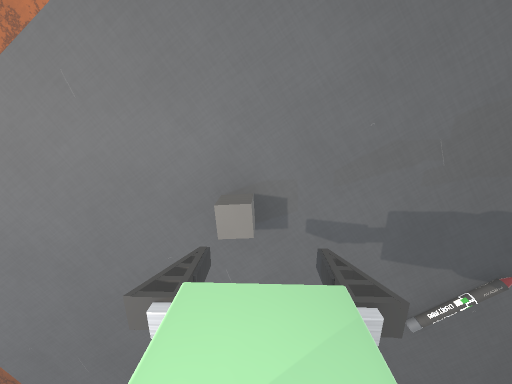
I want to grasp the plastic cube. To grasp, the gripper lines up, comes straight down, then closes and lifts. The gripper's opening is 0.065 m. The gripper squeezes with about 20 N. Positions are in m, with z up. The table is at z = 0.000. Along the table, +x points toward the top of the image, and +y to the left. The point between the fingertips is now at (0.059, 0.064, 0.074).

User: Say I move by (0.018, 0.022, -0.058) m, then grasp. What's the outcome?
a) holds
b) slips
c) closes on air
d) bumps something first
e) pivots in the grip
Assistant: a

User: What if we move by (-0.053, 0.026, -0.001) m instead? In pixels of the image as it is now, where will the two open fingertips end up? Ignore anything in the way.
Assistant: (177, 321) and (271, 324)

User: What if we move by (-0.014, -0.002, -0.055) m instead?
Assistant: (228, 235) and (302, 236)

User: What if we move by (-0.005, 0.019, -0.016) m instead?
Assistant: (189, 249) and (282, 250)

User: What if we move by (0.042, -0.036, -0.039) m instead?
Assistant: (268, 178) and (357, 178)
